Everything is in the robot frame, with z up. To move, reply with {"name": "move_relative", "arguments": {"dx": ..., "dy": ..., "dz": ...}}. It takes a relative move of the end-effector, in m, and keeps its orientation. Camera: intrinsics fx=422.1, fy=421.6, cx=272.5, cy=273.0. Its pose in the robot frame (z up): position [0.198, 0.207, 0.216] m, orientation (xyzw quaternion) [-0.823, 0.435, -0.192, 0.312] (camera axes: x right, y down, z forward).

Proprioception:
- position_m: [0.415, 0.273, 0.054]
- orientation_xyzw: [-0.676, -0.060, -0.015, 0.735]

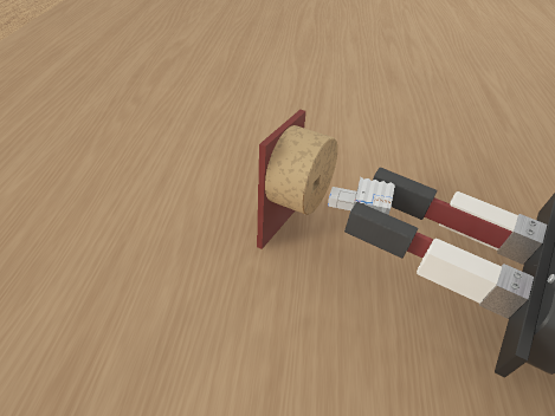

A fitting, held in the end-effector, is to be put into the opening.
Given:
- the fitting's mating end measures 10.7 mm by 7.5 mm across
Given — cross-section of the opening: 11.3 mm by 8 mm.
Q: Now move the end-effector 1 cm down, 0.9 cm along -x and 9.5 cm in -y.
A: {"name": "move_relative", "arguments": {"dx": -0.009, "dy": -0.095, "dz": -0.010}}
